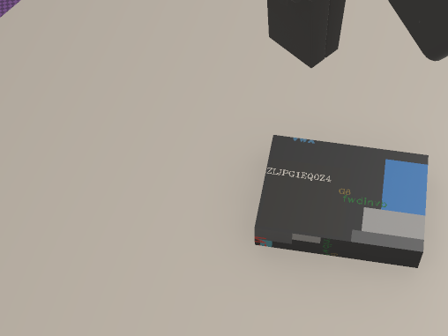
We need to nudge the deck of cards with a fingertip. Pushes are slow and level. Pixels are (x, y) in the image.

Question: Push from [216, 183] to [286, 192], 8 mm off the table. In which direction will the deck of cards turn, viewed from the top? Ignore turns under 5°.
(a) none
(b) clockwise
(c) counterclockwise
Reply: a
